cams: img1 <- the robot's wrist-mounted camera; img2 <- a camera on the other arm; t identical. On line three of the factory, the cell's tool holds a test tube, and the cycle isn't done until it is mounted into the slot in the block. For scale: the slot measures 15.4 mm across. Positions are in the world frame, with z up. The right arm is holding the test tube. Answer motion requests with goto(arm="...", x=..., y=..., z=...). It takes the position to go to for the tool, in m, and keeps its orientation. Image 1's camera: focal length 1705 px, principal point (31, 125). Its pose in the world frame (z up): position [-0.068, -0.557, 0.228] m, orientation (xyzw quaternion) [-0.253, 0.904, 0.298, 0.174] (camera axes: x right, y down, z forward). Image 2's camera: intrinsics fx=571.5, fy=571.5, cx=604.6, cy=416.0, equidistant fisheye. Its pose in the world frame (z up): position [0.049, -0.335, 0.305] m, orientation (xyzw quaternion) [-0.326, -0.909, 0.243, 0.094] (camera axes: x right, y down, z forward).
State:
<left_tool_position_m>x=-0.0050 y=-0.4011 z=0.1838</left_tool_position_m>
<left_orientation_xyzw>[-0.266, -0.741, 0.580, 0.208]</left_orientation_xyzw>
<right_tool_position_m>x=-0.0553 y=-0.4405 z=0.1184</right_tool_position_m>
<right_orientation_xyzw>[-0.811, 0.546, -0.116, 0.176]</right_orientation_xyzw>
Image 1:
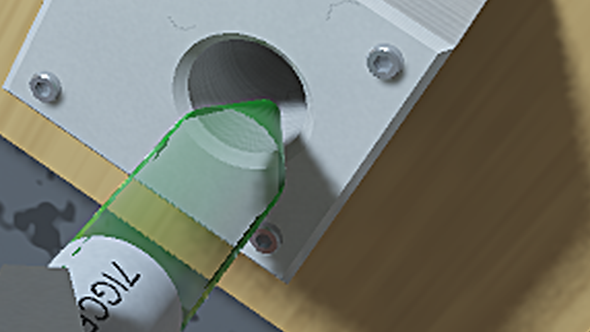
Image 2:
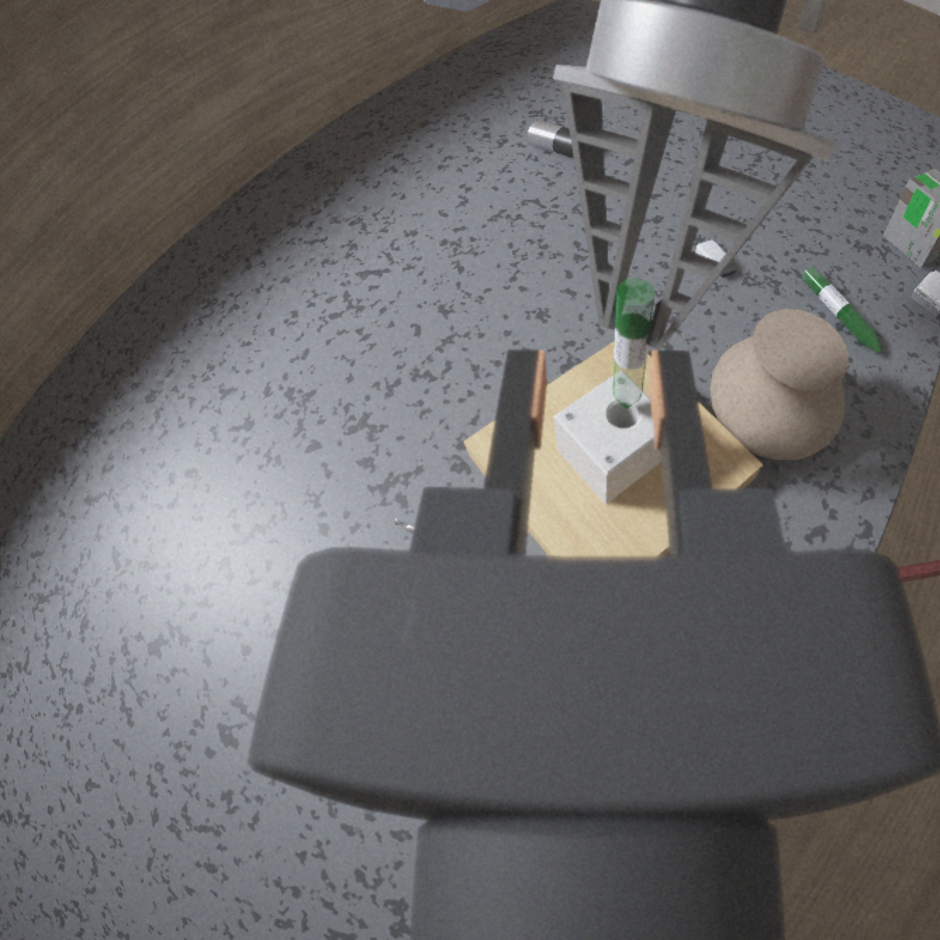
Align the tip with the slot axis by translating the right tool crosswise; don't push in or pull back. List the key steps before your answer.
Now at x=-0.0553 y=-0.4405 z=0.1184
Move by x=0.0033 y=0.0020 z=0.0000
x: -0.0553 + 0.0033 = -0.0520
y: -0.4405 + 0.0020 = -0.4385
z: 0.1184 + 0.0000 = 0.1184
=> goto(arm="right", x=-0.0520, y=-0.4385, z=0.1184)

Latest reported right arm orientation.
[-0.811, 0.546, -0.116, 0.176]

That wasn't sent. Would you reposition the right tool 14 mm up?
goto(arm="right", x=-0.0553, y=-0.4405, z=0.1324)
